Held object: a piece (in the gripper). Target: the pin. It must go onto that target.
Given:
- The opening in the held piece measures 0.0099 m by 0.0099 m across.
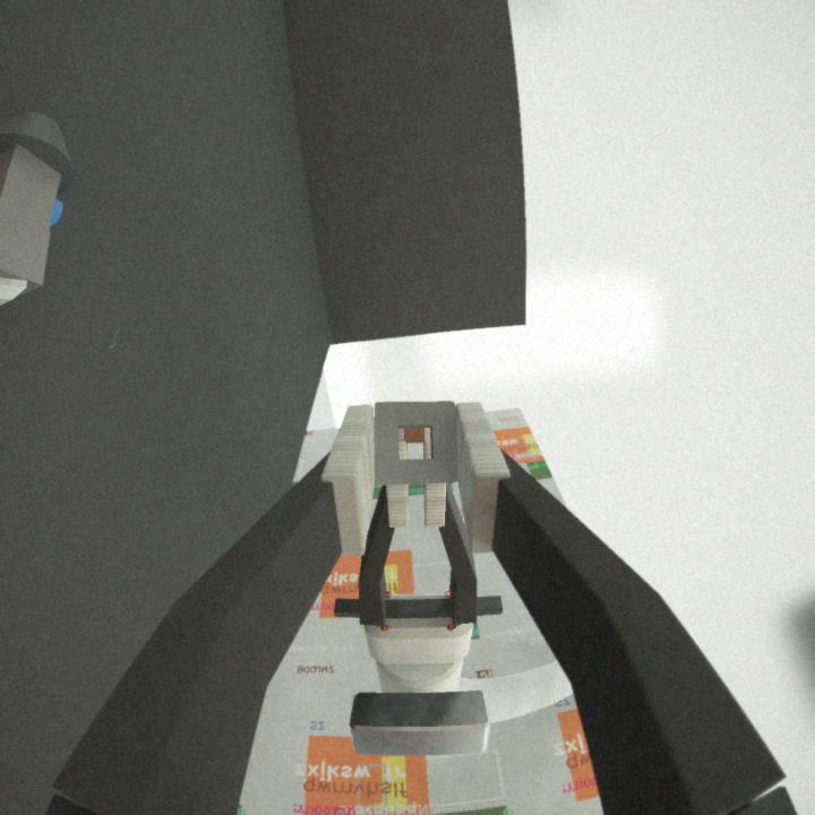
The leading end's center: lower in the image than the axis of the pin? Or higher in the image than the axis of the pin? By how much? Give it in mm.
2.5 mm lower

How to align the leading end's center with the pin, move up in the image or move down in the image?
Up

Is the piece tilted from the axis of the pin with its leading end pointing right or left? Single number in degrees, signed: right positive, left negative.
-5

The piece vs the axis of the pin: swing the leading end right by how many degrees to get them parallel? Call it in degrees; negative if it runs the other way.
5

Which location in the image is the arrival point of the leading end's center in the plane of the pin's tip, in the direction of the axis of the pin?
[414, 441]

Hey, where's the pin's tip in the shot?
[414, 433]

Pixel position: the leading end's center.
[414, 444]

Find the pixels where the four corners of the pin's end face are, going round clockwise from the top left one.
[405, 424], [424, 423], [424, 443], [405, 443]

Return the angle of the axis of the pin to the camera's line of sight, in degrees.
4

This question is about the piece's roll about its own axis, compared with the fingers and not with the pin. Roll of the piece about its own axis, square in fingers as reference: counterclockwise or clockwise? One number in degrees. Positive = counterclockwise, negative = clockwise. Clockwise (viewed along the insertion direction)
1

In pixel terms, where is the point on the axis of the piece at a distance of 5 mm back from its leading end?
[415, 442]

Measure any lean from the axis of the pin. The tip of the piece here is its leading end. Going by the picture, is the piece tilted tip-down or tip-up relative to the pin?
tip-down

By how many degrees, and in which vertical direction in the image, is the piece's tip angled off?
12° down
